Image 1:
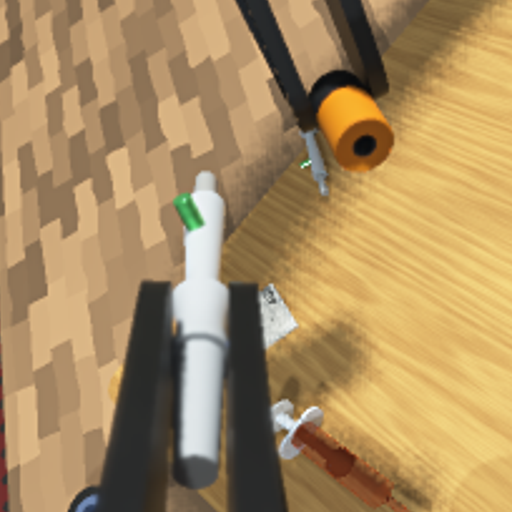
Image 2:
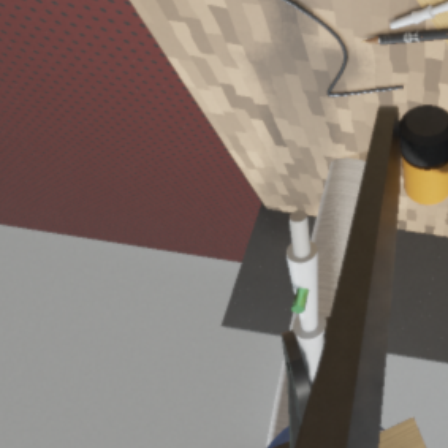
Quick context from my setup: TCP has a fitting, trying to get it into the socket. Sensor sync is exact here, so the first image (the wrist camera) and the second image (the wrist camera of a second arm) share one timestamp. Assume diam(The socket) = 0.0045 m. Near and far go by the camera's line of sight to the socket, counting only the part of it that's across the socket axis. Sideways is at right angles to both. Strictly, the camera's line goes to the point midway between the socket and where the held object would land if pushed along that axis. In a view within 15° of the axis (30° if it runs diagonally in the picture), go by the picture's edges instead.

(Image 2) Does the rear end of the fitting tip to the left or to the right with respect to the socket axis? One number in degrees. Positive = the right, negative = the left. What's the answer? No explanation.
-7
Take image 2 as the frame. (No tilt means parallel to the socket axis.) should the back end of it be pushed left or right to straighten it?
right
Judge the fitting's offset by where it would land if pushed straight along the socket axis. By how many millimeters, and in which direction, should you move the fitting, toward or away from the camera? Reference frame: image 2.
1 mm away from the camera
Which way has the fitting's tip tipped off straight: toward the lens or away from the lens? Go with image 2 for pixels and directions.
Away from the lens, by 9°.
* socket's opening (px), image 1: (364, 146)
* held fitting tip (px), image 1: (206, 181)
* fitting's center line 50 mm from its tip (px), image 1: (200, 317)
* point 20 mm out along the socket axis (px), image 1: (395, 199)
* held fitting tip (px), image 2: (298, 216)
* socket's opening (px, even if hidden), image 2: (428, 185)
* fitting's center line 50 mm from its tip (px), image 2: (310, 331)
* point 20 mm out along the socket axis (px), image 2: (429, 227)
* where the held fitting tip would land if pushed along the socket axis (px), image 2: (297, 214)
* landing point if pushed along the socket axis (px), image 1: (205, 179)
